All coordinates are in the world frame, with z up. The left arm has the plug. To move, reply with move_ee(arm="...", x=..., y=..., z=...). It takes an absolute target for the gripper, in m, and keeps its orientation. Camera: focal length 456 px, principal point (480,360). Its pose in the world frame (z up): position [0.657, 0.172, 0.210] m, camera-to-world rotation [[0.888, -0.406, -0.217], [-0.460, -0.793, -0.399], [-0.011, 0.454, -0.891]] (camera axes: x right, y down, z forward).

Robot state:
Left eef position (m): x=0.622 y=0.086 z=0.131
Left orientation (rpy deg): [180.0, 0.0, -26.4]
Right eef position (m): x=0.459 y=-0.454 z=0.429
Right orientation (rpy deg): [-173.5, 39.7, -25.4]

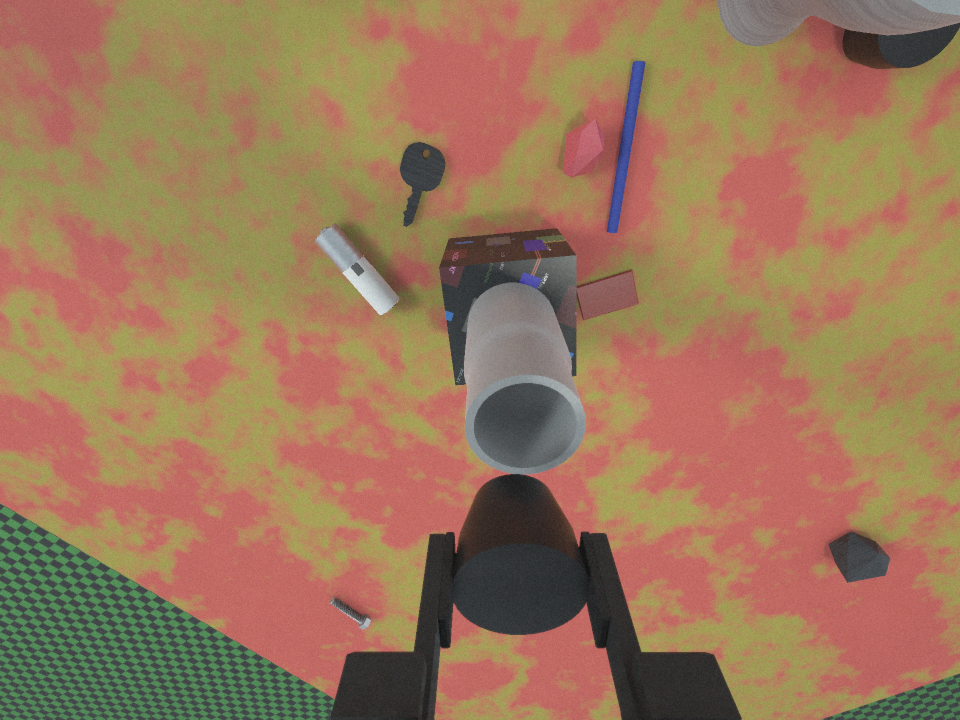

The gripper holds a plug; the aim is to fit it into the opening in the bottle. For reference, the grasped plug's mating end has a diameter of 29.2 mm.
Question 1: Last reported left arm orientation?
[180.0, 0.0, -26.4]
